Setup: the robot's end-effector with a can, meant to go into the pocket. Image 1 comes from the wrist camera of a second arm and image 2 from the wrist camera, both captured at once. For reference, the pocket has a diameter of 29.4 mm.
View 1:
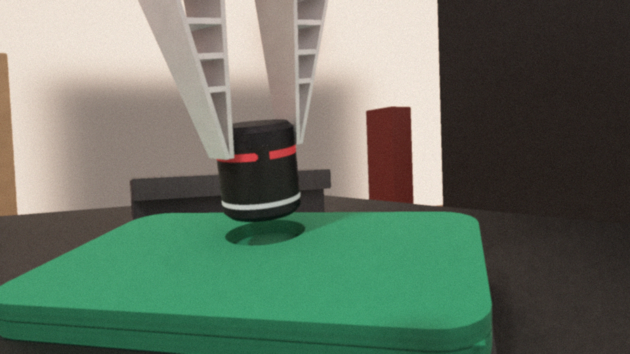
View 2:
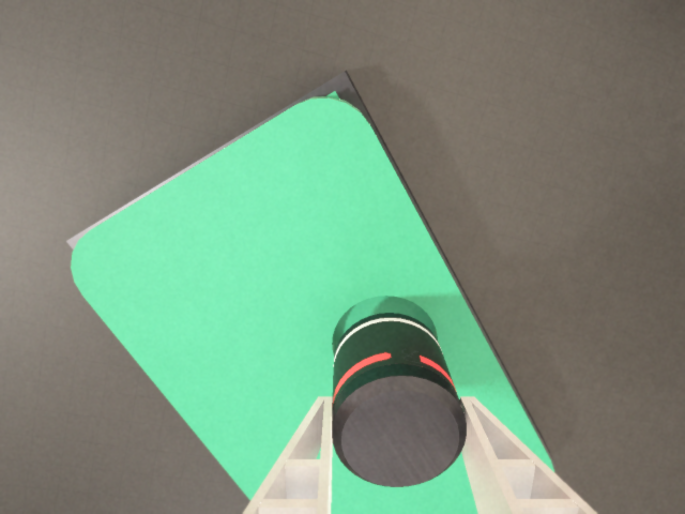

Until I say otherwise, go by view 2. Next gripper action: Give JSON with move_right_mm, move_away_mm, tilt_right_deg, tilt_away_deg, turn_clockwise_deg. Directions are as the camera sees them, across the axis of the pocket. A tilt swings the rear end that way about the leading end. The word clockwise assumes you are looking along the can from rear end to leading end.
{"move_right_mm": 0.0, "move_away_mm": 0.2, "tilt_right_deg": 0, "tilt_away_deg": 0, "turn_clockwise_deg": 0}
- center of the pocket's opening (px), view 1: (265, 231)
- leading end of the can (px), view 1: (262, 212)
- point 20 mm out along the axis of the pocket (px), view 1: (259, 178)
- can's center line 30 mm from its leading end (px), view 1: (253, 130)
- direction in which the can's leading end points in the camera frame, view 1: [0.09, 0.98, 0.20]
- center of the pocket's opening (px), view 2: (384, 344)
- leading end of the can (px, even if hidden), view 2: (387, 357)
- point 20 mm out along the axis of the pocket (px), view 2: (391, 385)
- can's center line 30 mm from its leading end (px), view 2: (399, 432)
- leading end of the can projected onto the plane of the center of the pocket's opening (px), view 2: (384, 343)
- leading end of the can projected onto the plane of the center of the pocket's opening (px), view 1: (265, 231)
